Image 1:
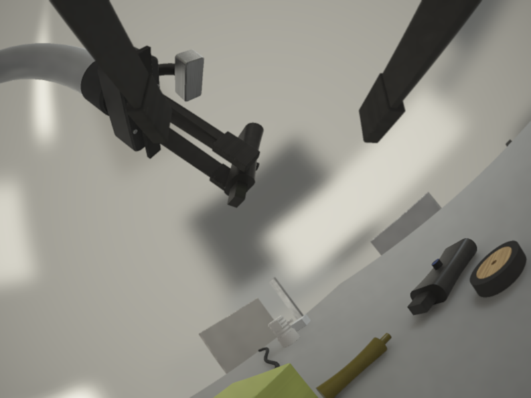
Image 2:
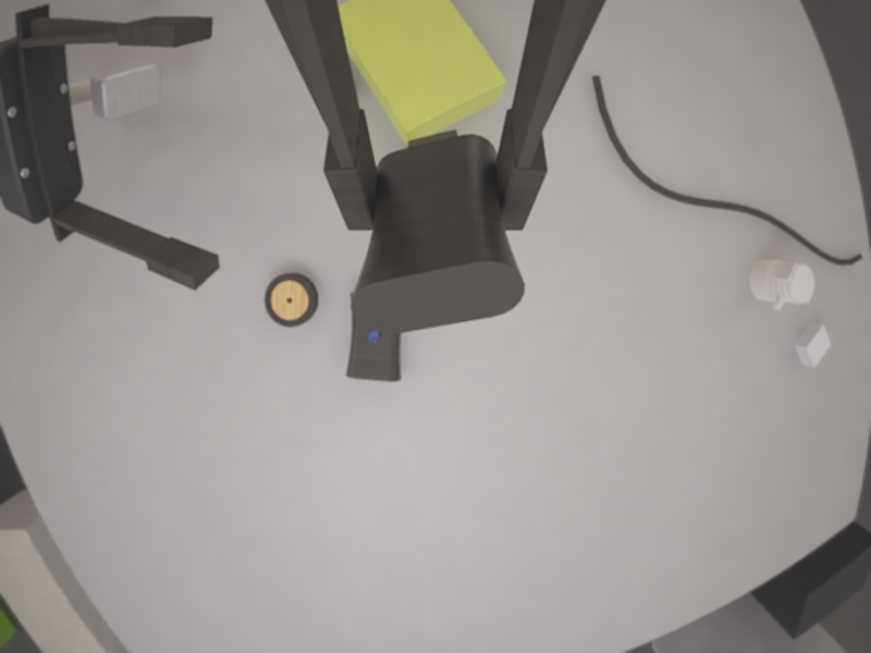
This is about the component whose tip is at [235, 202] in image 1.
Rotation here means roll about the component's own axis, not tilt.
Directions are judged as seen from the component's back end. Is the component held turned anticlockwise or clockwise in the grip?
Anticlockwise

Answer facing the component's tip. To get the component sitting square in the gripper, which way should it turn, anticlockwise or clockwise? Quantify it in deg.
Anticlockwise, 15°

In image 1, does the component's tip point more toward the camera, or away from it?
Toward

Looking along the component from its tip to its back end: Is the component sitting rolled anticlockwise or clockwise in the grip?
Clockwise

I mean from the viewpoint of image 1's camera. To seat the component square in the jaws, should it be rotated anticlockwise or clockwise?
Anticlockwise
